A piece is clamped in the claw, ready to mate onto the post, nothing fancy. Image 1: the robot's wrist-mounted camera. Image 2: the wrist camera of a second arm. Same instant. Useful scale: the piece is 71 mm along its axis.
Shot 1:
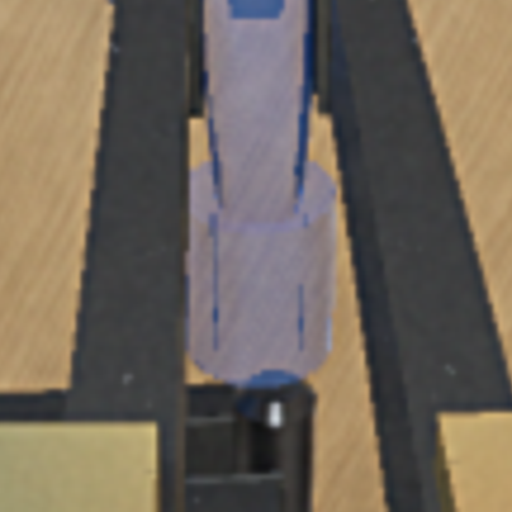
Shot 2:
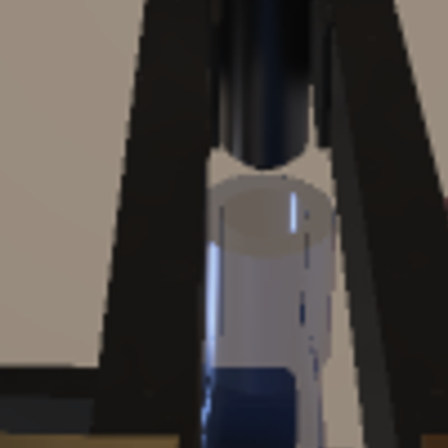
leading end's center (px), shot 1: [259, 342]
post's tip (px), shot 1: [275, 386]
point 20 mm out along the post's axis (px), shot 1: [276, 268]
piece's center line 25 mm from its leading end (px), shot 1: [258, 186]
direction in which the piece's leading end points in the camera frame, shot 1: [0.03, 0.93, 0.37]
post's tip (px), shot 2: [265, 154]
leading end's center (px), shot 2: [264, 212]
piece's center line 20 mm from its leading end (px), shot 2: [262, 325]
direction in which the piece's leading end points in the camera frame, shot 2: [0.00, -0.91, -0.42]
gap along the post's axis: 8 mm
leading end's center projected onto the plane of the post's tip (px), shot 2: [265, 163]
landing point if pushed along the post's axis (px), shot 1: [259, 386]
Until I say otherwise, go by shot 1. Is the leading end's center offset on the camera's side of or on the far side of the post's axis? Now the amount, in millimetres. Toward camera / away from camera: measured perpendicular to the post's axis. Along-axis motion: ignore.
0 mm
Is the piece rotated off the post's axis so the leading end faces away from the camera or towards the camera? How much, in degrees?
0°
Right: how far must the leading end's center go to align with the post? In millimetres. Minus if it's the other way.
2
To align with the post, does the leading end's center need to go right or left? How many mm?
2 mm right
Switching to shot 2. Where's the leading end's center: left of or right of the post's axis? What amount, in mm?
0 mm
